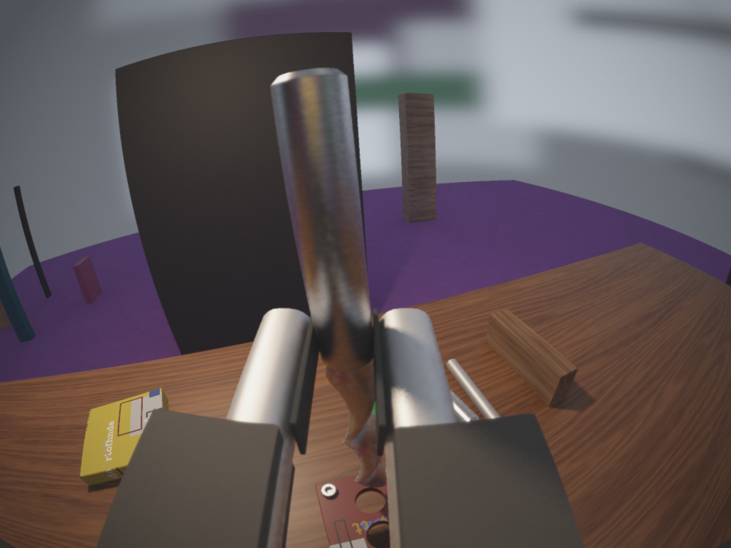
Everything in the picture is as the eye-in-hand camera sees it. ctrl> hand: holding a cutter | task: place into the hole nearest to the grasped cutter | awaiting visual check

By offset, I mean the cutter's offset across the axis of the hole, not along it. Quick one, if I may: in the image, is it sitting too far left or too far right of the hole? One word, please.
right
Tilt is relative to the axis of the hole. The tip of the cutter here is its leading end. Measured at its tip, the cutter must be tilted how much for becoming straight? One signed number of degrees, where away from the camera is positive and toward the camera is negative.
-4.0°
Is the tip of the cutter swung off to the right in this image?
Yes.
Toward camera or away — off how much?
4.6 mm away from the camera.
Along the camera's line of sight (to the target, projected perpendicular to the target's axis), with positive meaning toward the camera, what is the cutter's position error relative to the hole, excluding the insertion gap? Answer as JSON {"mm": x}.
{"mm": -4.6}
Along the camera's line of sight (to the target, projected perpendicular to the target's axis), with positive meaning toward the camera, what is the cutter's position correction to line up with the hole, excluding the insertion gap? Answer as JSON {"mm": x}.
{"mm": 4.6}
